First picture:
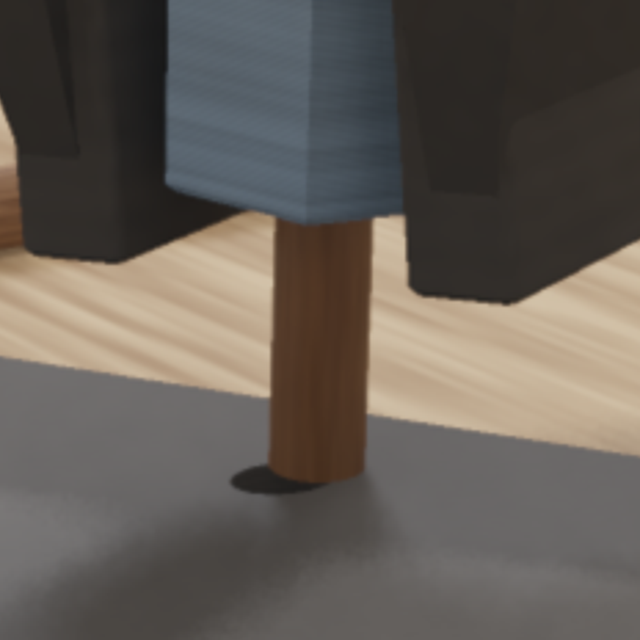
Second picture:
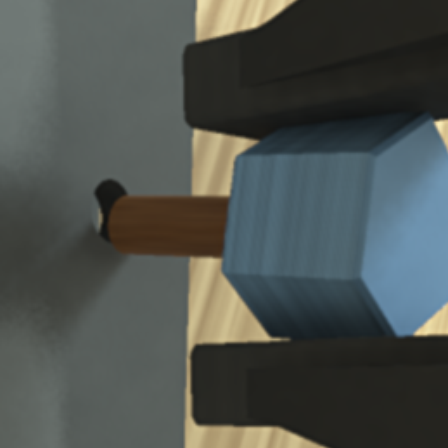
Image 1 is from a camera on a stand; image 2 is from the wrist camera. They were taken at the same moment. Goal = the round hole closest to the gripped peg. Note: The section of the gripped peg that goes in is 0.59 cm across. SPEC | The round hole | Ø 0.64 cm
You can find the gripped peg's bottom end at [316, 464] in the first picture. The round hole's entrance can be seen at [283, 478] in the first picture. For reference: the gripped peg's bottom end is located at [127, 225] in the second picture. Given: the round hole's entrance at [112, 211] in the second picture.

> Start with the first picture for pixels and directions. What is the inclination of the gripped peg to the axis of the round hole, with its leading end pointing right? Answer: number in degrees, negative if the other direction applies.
-5.0

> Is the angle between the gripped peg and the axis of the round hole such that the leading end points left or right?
Left

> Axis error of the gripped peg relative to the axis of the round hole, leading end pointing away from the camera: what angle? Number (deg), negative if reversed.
4.3

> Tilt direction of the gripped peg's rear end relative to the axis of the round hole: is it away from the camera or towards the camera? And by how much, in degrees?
4.3 deg towards

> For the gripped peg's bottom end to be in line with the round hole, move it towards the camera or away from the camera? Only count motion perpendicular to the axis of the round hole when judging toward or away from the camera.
Towards

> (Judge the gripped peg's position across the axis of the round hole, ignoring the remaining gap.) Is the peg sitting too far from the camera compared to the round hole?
Yes
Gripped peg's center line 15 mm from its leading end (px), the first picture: [324, 229]
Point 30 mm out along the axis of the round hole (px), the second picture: [384, 173]
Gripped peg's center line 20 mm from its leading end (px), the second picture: [295, 228]
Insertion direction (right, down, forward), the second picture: [-0.73, -0.02, 0.69]
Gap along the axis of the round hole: 0.5 mm
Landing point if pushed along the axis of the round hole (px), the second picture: [123, 225]
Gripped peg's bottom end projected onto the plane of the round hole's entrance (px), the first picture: [317, 472]

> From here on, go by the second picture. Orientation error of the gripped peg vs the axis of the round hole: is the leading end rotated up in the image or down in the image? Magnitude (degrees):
6.3 deg up

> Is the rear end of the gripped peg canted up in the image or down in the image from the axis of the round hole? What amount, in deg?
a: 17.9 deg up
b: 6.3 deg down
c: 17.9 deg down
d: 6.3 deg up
b
